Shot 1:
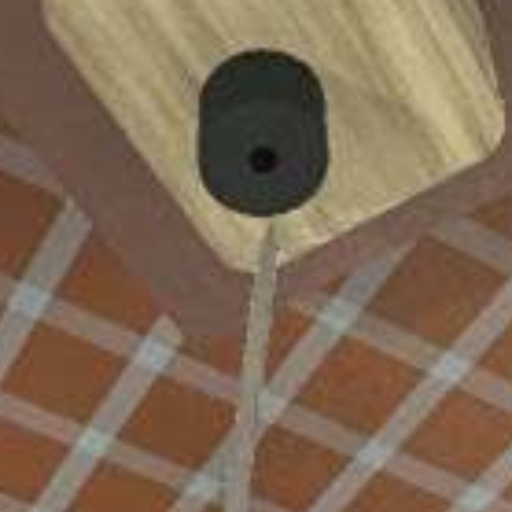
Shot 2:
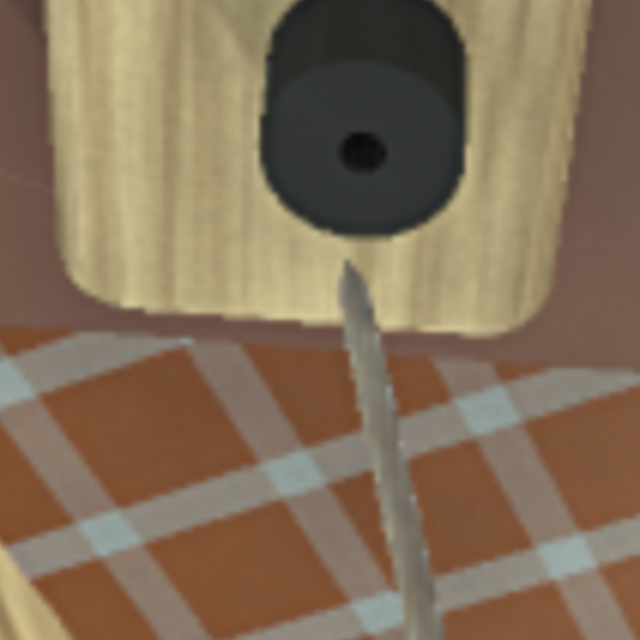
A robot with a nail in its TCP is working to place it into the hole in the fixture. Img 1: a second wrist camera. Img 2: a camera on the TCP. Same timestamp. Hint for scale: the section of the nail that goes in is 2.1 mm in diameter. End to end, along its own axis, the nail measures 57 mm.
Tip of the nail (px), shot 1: (271, 226)
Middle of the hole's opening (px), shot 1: (263, 160)
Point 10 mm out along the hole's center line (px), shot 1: (265, 212)
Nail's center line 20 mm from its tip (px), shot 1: (253, 367)
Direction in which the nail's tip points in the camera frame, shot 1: [0.11, -0.83, 0.54]
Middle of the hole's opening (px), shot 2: (362, 153)
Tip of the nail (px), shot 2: (346, 262)
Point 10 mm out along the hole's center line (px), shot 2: (357, 239)
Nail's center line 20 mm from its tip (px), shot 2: (386, 449)
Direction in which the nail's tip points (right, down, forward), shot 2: [-0.16, -0.72, 0.67]
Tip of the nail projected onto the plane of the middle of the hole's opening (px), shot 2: (354, 150)
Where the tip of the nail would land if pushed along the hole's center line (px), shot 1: (268, 158)
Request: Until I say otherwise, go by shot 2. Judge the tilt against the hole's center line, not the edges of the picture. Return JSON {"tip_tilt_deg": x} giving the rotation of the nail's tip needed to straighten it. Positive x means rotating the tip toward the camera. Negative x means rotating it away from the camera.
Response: {"tip_tilt_deg": 3}
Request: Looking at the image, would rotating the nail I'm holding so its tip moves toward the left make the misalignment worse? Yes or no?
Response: Yes
